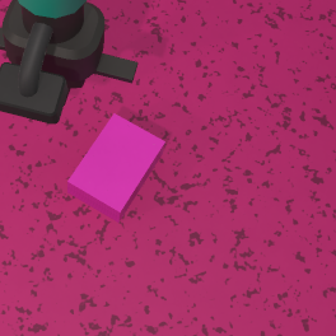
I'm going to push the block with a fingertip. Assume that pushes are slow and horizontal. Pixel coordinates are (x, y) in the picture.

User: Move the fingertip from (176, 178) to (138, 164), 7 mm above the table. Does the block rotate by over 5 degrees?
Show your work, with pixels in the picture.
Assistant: In the picture, it goes mostly left.
The center of mass is at (116, 167).
The push's line passes above the center of mass.
Pushing left, above the center of mass, turns it counterclockwise.
Answer: Yes.
